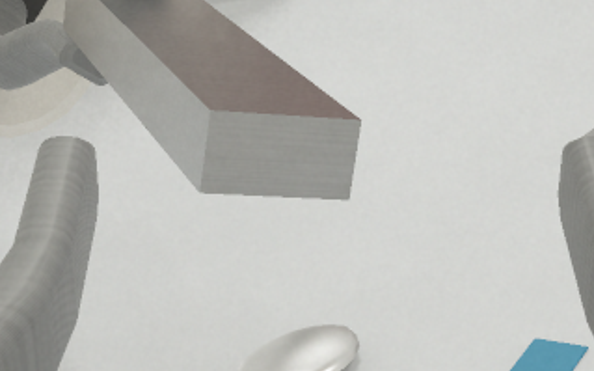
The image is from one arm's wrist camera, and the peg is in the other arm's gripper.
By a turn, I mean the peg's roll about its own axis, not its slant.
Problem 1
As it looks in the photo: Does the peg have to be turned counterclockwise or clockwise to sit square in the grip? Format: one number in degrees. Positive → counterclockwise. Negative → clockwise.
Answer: -26
